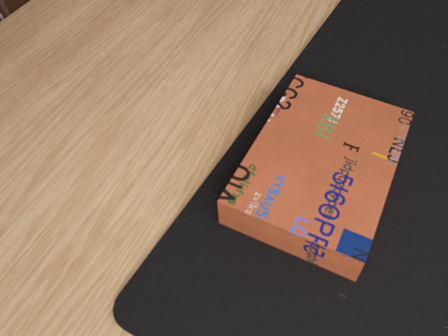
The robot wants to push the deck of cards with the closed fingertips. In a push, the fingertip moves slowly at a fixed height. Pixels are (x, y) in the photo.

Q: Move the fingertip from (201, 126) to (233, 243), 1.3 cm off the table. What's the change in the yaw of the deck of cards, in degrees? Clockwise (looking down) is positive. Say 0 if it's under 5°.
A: -13
